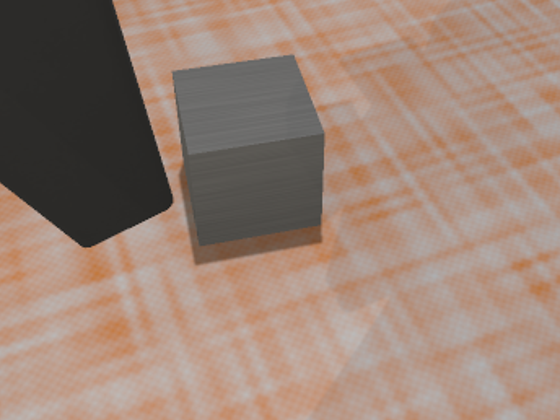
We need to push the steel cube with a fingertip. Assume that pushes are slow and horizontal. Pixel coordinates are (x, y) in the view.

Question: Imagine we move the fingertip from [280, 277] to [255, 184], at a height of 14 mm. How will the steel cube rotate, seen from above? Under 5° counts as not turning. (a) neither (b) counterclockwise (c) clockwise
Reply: a
